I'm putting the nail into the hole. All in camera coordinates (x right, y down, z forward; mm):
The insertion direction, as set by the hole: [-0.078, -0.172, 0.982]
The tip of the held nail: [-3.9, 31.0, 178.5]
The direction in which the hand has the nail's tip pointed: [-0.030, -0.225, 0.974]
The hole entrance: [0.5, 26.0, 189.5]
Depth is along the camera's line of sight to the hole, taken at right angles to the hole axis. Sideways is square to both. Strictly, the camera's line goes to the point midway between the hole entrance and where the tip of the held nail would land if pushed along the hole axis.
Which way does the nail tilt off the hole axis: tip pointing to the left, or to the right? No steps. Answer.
Right
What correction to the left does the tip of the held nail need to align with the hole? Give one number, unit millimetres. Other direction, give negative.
-6
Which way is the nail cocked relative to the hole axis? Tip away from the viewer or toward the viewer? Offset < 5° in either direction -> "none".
none
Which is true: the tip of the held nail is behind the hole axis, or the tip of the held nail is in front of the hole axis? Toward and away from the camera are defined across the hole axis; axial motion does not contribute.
Behind
